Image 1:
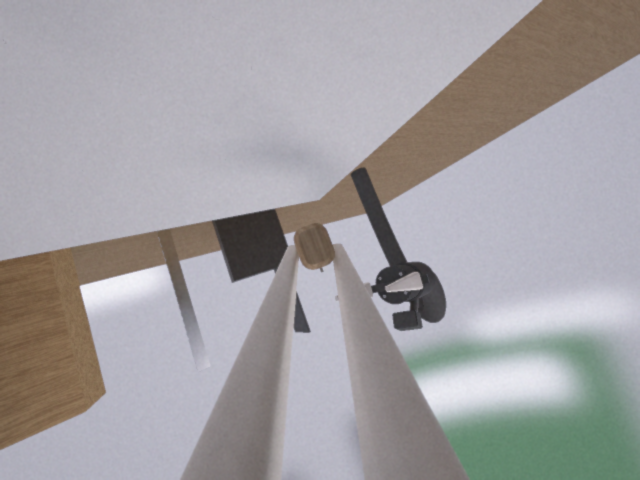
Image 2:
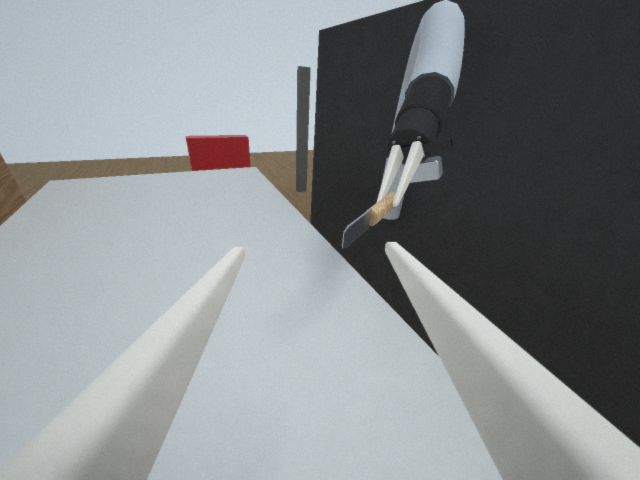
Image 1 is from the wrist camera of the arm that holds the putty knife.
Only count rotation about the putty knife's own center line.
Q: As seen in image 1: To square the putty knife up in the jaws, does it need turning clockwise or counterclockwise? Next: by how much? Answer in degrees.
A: clockwise, 18.2°

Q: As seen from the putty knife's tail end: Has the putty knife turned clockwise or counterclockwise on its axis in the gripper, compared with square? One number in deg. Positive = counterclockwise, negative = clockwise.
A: 18.2

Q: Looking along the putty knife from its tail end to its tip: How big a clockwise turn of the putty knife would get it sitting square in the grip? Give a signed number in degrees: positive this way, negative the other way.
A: 18.2

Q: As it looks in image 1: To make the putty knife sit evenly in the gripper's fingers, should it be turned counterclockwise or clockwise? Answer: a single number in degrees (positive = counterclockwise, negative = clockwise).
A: -18.2

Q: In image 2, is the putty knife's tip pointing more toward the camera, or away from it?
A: toward
